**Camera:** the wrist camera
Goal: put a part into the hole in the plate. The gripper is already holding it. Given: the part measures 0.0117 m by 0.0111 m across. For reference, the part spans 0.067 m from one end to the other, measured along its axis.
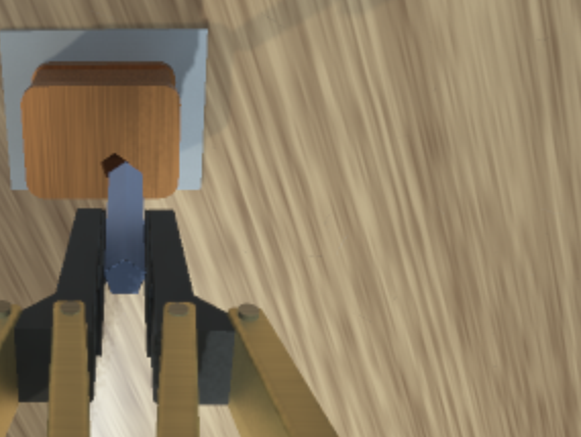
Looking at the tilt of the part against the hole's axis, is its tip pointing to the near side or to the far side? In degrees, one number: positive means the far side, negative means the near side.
0

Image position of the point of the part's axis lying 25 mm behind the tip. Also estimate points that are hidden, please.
[125, 208]

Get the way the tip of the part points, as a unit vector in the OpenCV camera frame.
[0.02, -0.40, 0.92]

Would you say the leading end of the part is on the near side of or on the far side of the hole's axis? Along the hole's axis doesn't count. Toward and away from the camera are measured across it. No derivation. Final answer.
near side

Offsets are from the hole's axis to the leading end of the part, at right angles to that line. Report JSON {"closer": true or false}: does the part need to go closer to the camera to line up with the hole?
{"closer": false}

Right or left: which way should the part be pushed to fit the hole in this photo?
It should be pushed to the left.

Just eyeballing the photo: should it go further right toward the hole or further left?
It should go further left.

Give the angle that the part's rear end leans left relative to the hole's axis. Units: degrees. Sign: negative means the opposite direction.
0

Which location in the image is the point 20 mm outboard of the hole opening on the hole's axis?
[113, 186]

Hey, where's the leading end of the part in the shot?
[125, 177]

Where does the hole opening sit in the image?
[114, 166]

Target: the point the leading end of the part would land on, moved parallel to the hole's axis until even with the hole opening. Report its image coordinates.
[126, 137]

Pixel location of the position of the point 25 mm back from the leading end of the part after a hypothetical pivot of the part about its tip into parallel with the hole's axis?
[125, 208]
